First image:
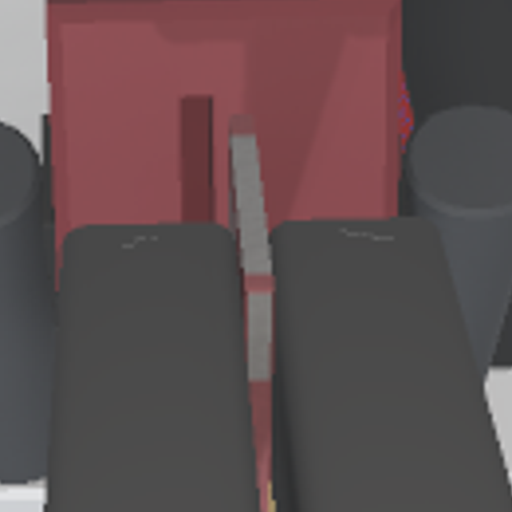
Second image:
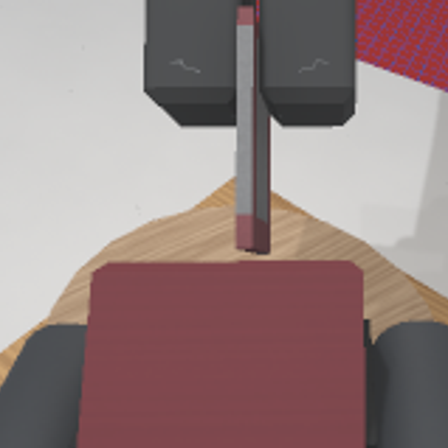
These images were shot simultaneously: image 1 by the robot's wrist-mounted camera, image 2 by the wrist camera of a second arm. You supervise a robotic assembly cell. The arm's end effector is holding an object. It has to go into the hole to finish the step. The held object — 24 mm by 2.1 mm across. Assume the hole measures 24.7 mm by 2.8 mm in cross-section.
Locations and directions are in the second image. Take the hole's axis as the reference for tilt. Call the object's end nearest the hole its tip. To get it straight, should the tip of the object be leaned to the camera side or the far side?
Lean it 8.1° to the camera side.
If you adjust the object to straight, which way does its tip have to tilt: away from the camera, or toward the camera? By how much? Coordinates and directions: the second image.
Toward the camera, 8.1 degrees
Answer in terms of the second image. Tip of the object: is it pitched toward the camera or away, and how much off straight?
Away, 8.1°
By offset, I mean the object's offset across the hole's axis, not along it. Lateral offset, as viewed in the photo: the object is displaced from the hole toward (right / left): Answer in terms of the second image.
Right
